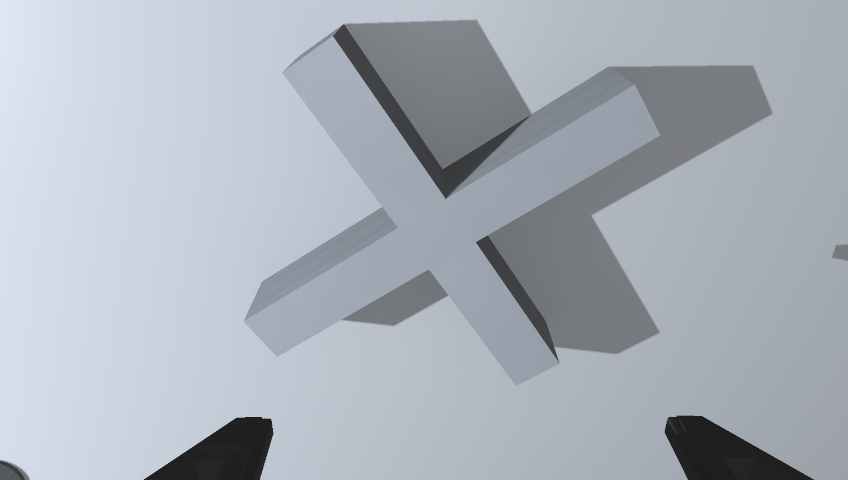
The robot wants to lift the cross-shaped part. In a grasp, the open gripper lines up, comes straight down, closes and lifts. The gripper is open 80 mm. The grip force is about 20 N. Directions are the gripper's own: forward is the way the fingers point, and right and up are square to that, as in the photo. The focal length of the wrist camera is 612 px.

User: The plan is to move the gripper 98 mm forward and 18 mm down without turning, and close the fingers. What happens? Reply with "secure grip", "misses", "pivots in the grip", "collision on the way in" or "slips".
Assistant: collision on the way in
